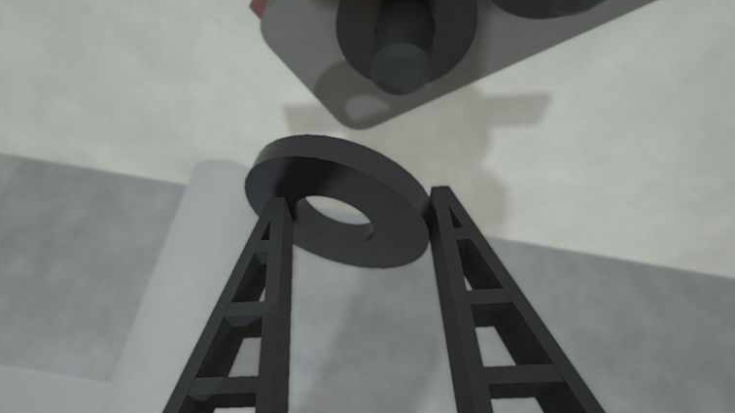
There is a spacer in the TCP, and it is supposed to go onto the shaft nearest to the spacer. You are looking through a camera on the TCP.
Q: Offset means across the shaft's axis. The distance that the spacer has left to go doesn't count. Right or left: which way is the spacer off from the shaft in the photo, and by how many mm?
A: Left, 10 mm

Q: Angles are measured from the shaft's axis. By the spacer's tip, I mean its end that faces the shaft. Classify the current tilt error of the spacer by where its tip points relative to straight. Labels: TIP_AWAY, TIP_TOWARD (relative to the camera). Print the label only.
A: TIP_TOWARD

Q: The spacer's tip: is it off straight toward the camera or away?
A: Toward, by 2°.

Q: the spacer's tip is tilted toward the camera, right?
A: yes

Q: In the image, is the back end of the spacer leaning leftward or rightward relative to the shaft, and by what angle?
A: Leftward, 10°

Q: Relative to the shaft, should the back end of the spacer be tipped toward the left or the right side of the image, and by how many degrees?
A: Toward the right side, 10 degrees
